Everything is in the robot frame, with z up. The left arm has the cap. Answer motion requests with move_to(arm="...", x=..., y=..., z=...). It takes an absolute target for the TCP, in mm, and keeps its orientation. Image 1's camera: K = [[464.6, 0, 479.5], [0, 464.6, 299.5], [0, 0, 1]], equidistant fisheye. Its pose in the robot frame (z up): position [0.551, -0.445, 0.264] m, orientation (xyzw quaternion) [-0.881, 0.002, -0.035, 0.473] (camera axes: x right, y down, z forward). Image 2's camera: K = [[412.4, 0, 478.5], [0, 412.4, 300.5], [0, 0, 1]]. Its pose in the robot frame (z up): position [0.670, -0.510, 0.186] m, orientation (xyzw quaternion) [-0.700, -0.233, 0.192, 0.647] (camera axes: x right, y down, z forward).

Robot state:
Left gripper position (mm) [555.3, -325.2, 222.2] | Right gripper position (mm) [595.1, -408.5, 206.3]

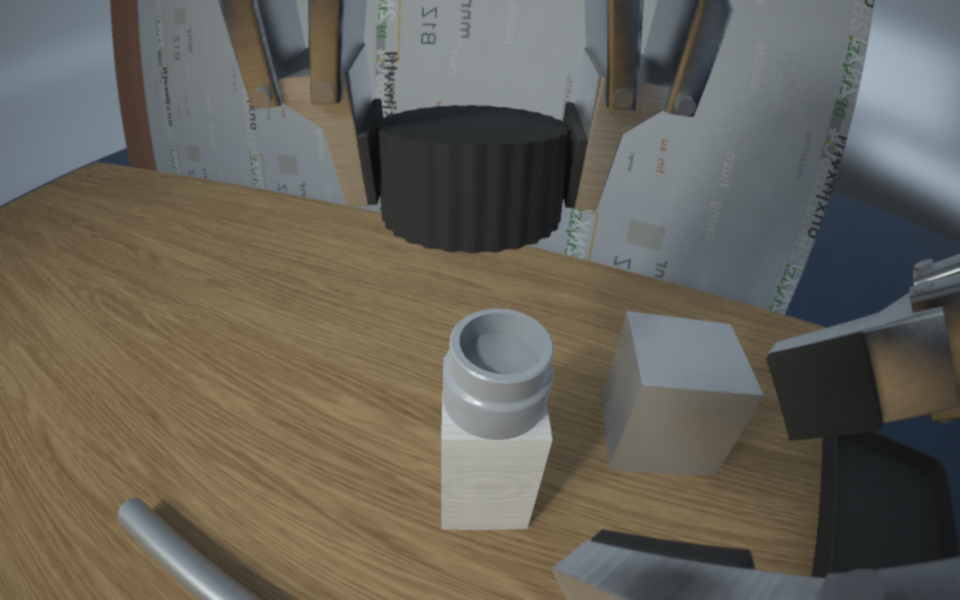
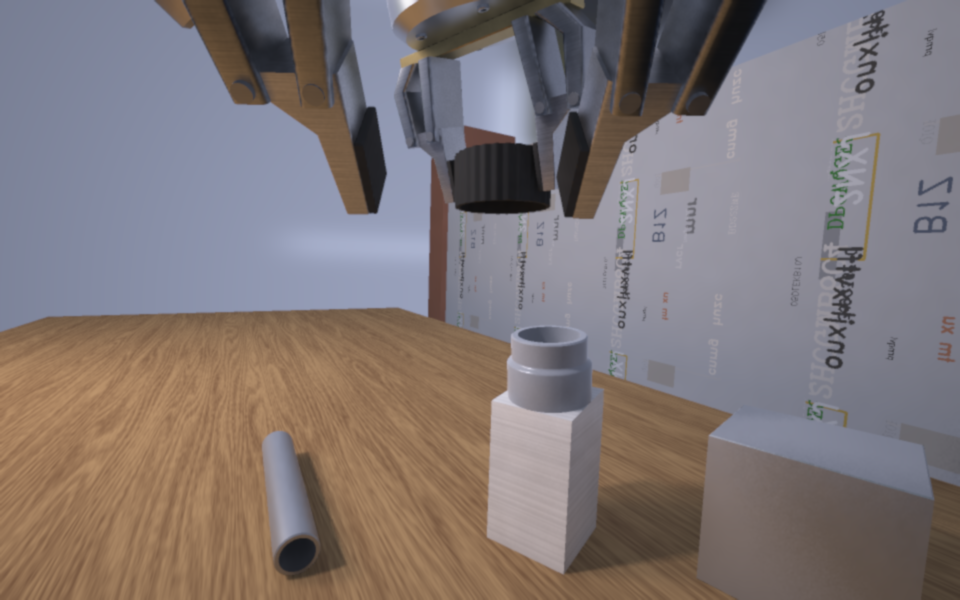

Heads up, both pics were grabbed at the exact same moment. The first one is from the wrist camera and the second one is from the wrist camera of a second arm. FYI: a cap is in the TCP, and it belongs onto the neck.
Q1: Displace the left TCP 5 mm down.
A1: move_to(arm="left", x=555.3, y=-325.2, z=217.2)
